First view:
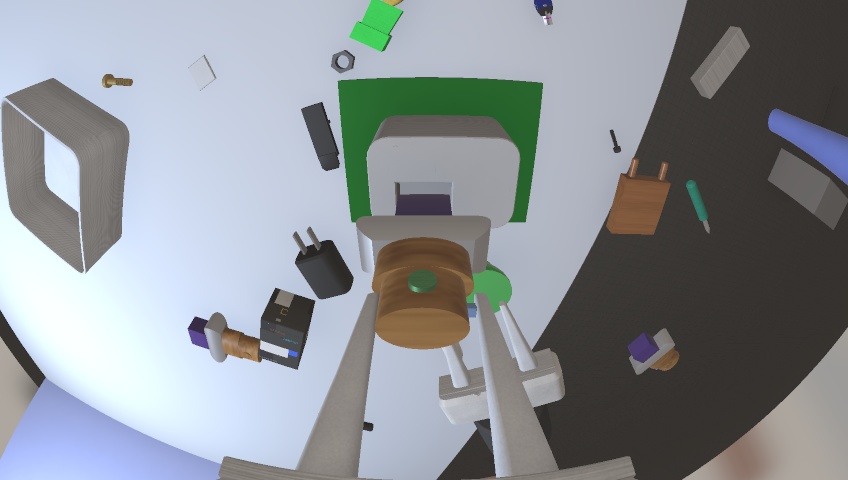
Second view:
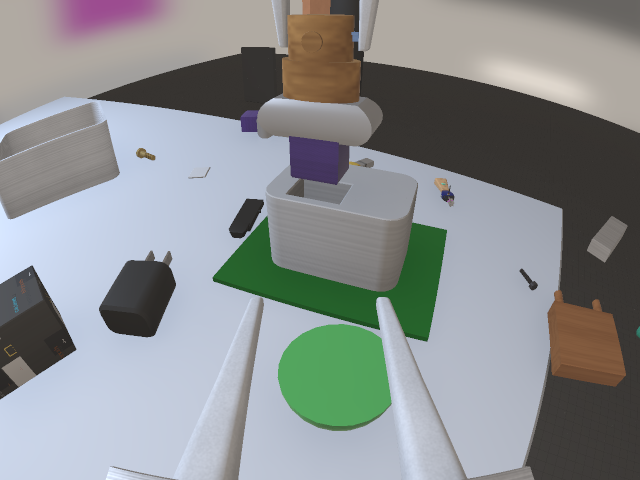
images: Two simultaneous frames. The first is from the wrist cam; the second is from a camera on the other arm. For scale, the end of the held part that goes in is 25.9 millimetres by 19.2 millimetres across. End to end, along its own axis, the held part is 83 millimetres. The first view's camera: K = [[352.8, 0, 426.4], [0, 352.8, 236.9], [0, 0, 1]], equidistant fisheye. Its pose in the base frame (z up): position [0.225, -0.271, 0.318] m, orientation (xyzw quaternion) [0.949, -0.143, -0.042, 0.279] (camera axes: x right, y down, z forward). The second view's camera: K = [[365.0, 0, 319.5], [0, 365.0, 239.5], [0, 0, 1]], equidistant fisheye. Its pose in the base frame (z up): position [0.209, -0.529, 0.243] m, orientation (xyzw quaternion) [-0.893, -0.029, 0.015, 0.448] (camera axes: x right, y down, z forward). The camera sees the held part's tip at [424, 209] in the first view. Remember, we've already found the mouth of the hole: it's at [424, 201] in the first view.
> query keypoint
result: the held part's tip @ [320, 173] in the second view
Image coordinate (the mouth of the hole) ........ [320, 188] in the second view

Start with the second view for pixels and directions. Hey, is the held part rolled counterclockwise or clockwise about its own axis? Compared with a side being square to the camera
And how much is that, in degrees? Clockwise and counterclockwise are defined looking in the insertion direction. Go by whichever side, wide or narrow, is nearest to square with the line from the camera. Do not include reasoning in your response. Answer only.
21° clockwise
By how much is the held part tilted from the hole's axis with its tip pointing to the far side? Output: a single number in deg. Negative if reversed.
0
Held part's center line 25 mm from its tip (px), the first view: [423, 235]
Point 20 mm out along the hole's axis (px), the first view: [423, 220]
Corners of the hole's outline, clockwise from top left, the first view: [396, 182], [452, 182], [450, 220], [397, 220]
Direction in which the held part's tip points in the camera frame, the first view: [0.00, -0.54, 0.84]
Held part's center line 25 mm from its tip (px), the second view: [320, 129]
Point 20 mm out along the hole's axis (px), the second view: [320, 155]
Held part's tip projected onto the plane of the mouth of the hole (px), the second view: [320, 188]
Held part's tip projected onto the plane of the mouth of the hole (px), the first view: [424, 201]
